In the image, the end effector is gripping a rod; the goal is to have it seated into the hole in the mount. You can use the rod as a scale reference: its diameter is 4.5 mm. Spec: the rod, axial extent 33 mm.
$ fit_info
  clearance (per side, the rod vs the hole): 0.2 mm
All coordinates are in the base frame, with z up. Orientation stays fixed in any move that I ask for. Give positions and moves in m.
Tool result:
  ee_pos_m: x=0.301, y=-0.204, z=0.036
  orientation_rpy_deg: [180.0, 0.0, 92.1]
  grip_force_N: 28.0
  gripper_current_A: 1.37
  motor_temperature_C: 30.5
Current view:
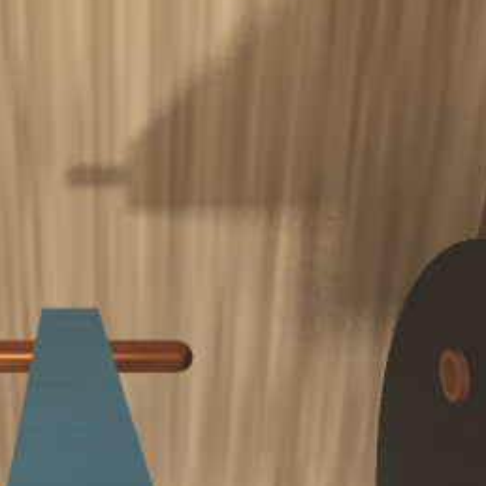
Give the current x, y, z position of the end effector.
x=0.301, y=-0.204, z=0.036
